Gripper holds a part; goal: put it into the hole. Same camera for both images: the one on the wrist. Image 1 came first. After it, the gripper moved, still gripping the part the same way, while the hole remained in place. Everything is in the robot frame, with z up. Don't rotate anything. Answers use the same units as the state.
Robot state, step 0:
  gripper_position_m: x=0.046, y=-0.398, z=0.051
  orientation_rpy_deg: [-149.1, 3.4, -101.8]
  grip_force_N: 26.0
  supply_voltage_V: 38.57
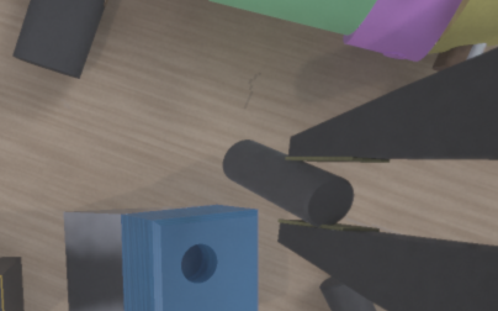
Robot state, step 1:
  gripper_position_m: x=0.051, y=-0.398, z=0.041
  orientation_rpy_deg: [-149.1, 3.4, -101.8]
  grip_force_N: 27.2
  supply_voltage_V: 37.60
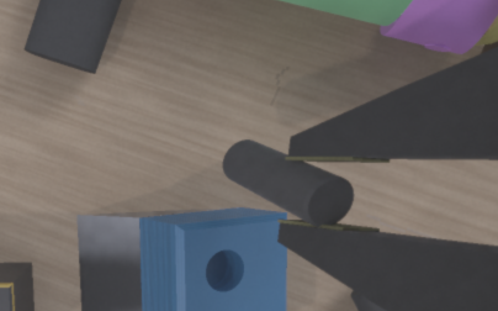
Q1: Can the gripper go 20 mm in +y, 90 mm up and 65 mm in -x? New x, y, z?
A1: x=-0.014, y=-0.378, z=0.131
